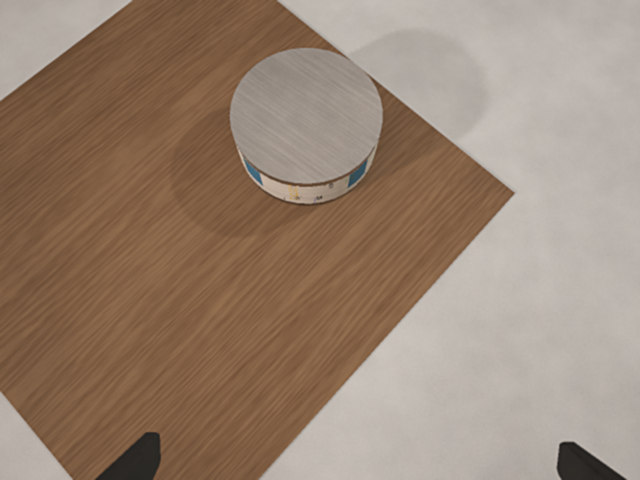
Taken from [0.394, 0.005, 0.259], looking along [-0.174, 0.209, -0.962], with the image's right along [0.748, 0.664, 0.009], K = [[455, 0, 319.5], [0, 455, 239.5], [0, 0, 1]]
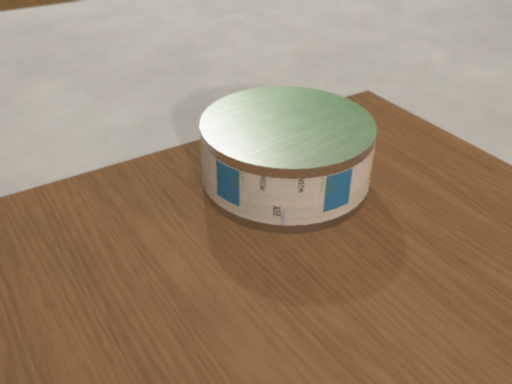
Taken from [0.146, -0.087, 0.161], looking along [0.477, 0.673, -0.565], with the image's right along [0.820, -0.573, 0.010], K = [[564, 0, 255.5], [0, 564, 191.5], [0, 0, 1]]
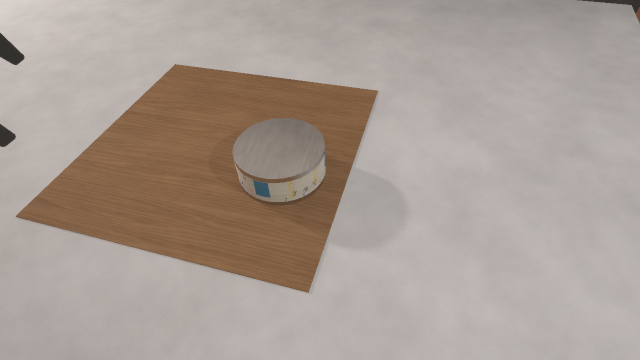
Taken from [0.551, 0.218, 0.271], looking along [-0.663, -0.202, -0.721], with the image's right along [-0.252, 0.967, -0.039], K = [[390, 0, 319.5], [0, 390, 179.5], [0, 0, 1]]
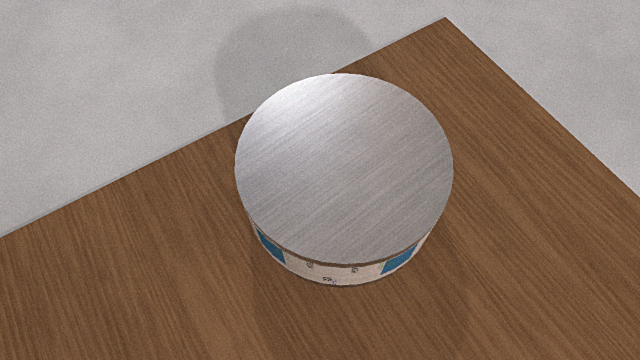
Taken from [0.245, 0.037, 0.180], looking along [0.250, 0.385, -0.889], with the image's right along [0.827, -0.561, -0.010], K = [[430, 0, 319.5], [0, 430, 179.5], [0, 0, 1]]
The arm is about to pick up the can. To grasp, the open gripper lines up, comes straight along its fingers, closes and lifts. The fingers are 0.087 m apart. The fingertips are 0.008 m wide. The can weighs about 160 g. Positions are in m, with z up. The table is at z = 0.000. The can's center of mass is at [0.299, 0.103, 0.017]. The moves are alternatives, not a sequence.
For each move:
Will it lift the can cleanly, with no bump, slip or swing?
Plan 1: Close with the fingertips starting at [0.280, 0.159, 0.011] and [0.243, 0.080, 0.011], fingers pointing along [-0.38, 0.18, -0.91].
No.
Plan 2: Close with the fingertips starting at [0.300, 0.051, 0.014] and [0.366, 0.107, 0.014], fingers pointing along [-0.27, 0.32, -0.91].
No.
